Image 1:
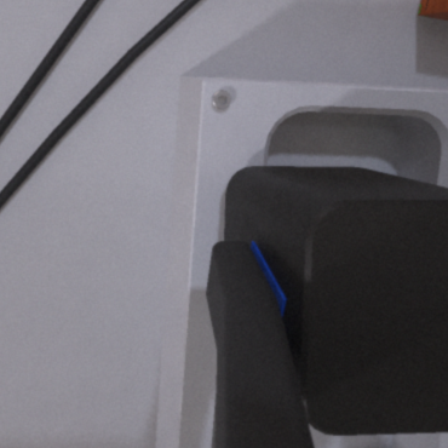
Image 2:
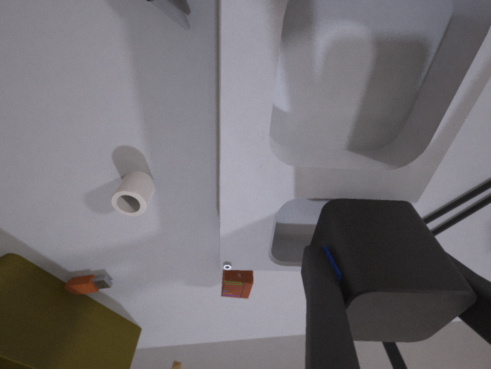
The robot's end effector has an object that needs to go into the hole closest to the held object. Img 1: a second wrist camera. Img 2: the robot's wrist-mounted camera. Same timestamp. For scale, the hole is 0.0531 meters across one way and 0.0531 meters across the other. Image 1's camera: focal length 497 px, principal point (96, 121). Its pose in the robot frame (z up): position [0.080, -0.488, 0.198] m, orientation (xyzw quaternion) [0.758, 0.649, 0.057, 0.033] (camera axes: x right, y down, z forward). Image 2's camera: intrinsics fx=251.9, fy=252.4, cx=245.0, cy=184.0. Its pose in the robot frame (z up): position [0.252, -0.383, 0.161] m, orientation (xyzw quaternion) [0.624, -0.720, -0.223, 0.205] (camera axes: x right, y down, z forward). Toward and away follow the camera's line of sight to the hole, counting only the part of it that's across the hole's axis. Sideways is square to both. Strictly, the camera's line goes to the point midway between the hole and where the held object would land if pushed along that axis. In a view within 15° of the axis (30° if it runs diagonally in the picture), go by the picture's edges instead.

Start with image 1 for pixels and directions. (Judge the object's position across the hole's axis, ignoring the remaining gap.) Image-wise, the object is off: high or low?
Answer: Low
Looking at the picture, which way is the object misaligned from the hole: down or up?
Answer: Down
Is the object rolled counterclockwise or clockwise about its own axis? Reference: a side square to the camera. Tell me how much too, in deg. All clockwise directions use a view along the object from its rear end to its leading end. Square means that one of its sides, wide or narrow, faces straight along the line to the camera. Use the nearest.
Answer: counterclockwise, 30.8°
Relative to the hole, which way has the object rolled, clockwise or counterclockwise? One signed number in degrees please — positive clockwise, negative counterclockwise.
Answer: -1.3
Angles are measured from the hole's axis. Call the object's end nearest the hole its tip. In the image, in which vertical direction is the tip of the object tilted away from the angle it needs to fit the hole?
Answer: Down
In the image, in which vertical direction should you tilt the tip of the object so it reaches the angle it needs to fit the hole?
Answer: Up
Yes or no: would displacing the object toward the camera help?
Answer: No
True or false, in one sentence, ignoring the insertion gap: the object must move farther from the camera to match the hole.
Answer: True, it must move farther from the camera.
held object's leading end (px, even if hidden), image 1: (301, 245)
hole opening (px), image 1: (353, 202)
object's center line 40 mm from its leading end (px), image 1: (392, 302)
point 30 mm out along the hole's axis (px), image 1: (423, 238)
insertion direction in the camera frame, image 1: [-0.04, -0.12, 0.99]
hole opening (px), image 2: (318, 236)
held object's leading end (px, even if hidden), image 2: (356, 229)
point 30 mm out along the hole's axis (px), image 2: (334, 281)
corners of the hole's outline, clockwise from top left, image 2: (281, 200), (378, 203), (349, 265), (269, 263)
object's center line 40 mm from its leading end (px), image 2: (386, 300)
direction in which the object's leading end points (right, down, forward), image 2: [0.01, -0.64, 0.77]
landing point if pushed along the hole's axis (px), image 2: (353, 222)
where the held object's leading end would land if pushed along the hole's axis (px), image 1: (293, 239)
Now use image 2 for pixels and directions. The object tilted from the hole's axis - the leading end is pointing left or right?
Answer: right
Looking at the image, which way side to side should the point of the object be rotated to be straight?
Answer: Left
